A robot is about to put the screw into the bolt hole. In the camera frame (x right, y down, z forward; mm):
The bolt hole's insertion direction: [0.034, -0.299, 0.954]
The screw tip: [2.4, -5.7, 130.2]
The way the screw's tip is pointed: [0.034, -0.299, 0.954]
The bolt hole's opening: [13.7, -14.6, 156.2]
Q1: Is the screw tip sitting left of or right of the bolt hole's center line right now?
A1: Left

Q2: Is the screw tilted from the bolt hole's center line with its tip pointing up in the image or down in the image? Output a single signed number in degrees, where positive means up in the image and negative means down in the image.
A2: 0

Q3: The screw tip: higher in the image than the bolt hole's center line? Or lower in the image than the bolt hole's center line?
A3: Lower
